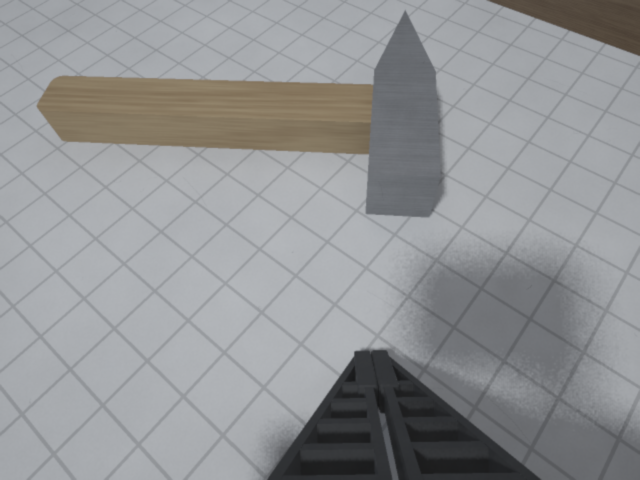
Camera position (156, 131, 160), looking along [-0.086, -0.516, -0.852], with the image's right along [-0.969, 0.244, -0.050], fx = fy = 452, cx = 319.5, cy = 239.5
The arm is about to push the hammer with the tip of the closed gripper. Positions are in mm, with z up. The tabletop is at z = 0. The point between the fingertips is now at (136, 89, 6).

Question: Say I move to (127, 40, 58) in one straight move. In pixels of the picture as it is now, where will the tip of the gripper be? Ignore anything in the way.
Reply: (357, 145)

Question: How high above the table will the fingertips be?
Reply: 58 mm

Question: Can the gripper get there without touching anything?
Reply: Yes
